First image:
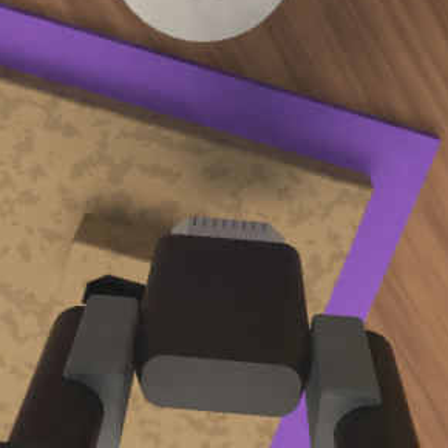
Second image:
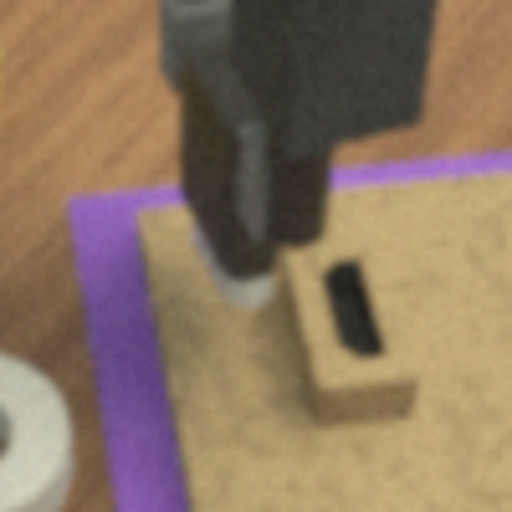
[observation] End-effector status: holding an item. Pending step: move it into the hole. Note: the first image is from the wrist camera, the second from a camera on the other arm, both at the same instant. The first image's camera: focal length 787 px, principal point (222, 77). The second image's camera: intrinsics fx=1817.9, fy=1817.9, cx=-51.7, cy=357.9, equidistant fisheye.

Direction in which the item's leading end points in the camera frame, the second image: [0.08, 0.61, 0.79]
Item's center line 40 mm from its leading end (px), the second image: (233, 102)
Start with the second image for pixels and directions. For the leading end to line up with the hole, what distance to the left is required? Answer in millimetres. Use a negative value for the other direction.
-22.8
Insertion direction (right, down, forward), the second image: [0.08, 0.61, 0.79]
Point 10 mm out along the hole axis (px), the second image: (356, 271)
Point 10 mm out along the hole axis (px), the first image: (133, 331)
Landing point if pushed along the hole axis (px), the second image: (226, 267)
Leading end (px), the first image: (228, 235)
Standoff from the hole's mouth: 1.1 mm
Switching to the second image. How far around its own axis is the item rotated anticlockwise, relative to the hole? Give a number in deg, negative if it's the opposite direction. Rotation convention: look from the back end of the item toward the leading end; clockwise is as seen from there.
13
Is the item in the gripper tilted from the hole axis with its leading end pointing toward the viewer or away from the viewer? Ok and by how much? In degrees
0°
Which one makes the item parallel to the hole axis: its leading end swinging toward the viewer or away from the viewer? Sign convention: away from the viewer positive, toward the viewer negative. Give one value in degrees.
0
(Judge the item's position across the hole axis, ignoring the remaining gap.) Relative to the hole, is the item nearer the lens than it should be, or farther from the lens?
Farther
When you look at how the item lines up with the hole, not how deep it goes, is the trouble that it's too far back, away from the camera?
Yes
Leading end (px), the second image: (226, 263)
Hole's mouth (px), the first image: (140, 301)
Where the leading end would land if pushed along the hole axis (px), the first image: (228, 232)
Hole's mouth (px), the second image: (351, 308)
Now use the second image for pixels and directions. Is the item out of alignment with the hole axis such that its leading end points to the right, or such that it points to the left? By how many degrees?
0°
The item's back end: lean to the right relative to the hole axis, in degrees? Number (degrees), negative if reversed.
0
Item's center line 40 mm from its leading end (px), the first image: (221, 371)
